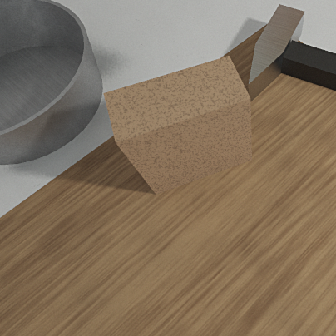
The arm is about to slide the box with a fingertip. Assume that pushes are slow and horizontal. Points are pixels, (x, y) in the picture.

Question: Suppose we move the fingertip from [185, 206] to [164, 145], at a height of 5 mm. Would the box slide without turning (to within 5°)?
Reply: No.
